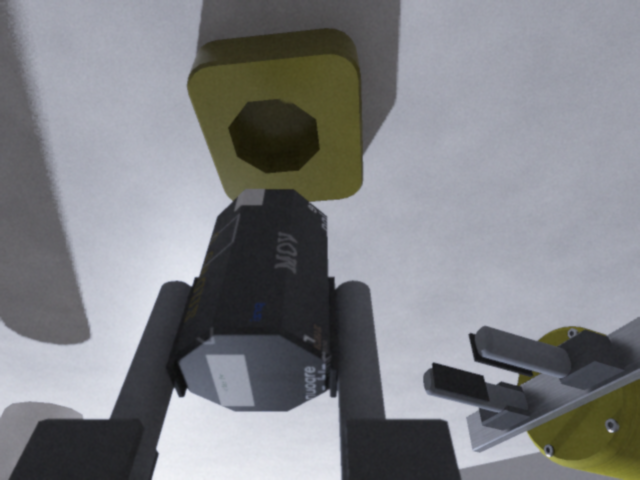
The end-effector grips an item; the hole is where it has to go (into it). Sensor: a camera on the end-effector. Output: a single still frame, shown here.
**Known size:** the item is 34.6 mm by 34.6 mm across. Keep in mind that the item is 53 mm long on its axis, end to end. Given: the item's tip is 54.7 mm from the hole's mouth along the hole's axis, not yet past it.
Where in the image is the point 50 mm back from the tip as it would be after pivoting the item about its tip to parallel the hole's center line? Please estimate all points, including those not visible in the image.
(262, 381)
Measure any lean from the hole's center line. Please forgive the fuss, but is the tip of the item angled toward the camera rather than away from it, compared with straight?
No
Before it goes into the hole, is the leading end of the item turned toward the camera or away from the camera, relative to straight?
away
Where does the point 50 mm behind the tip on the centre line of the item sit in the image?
(256, 366)
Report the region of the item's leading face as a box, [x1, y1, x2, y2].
[222, 190, 323, 266]
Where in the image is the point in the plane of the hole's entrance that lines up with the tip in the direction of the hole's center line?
(281, 131)
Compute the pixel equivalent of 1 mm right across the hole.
2.4
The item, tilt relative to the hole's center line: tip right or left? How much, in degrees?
right, 2°
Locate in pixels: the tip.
(274, 231)
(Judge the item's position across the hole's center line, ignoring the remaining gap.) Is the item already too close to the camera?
Yes
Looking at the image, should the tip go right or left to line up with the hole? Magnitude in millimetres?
left, 2.4 mm
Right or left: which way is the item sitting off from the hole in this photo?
right
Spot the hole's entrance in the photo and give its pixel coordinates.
(275, 138)
